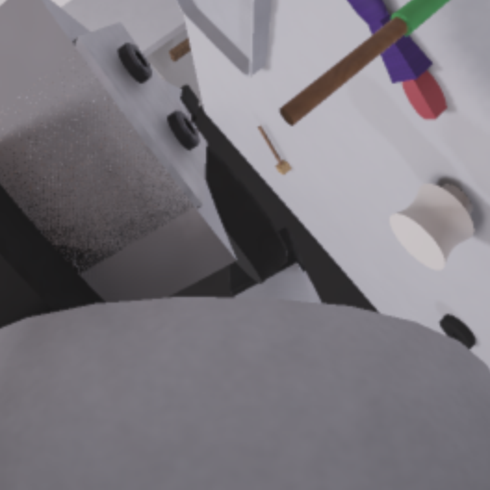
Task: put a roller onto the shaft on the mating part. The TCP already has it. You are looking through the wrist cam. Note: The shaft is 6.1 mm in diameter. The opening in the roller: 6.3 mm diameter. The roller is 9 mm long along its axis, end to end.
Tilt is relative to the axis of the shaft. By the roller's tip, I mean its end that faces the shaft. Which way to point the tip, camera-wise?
Toward the camera.
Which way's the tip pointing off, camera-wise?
Away from the camera.
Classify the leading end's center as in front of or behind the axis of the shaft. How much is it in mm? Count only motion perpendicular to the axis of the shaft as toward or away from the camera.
in front, 1.2 mm
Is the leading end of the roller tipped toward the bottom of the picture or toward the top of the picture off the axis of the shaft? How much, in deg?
up, 1°
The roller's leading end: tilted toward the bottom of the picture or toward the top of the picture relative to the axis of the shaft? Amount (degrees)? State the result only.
up, 1°
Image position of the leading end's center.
(230, 194)
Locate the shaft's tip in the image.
(286, 117)
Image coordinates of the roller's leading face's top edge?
(175, 127)
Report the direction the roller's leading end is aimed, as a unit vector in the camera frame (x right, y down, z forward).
[0.76, -0.61, 0.20]
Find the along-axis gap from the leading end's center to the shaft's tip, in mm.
24.9 mm
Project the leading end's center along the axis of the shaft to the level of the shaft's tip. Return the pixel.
(302, 135)
